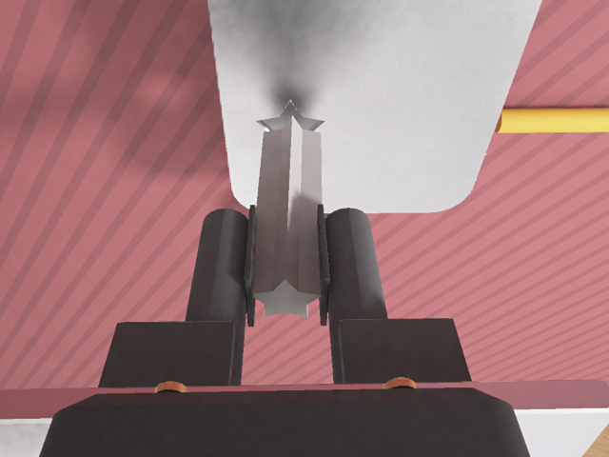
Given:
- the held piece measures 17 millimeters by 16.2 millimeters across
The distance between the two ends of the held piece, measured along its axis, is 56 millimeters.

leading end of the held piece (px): (292, 139)
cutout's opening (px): (290, 130)
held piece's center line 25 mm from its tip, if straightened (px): (293, 199)

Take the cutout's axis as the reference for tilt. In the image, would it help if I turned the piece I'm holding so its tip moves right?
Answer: No

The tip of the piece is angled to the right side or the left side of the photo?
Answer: It is angled to the right side.

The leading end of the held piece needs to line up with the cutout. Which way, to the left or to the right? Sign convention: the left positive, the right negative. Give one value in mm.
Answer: 0.5

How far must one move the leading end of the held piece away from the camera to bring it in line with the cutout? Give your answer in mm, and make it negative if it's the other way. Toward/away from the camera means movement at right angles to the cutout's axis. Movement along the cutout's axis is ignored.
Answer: 3.1

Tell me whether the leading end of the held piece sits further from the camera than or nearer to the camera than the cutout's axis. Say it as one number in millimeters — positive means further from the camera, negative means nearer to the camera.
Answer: -3.1

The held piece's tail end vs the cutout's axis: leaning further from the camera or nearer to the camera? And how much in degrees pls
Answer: 0.8° further
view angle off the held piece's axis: 40.4°
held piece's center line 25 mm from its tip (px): (289, 200)
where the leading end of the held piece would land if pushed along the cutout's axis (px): (292, 122)
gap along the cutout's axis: 8.3 mm
